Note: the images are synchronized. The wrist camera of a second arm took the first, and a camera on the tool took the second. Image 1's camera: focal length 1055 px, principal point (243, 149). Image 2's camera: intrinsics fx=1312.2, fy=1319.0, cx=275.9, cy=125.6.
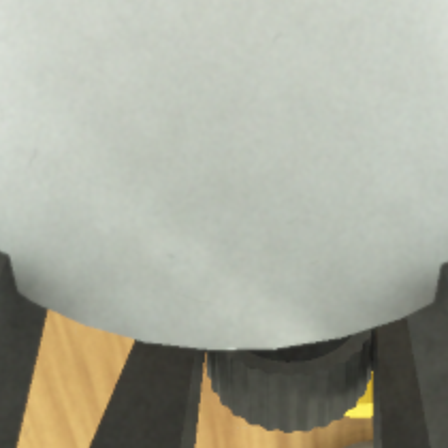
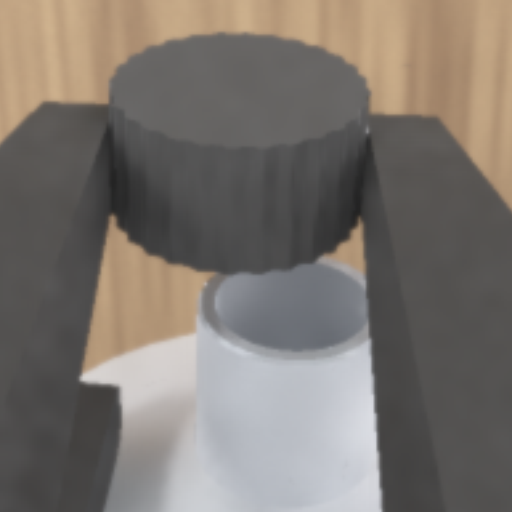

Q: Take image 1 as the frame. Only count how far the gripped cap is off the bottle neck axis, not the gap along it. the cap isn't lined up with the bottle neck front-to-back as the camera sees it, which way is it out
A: back, away from the camera
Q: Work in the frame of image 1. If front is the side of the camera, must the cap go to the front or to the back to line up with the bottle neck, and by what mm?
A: To the front, 3.0 mm.
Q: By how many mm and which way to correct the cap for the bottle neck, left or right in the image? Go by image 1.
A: 6.0 mm left
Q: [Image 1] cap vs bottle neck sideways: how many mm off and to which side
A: 6.0 mm, right
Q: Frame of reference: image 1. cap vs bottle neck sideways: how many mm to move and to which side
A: 6.0 mm, left
